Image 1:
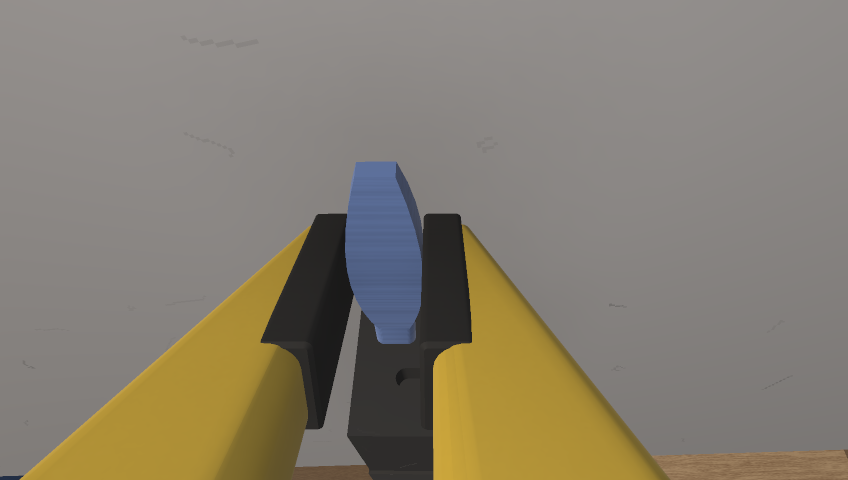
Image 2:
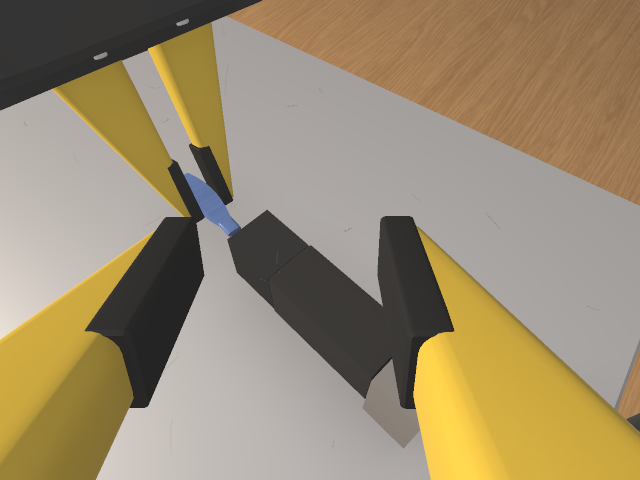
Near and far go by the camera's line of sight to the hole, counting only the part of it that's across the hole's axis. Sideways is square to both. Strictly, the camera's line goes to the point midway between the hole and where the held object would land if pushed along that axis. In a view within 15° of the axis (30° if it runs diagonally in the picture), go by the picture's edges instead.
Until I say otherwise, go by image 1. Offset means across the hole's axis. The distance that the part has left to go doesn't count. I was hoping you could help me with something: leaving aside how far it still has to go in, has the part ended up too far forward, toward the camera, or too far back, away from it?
back
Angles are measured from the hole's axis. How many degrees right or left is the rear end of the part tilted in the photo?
4° right.
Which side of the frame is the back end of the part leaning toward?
Right
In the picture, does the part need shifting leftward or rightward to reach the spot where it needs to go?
It needs shifting rightward.
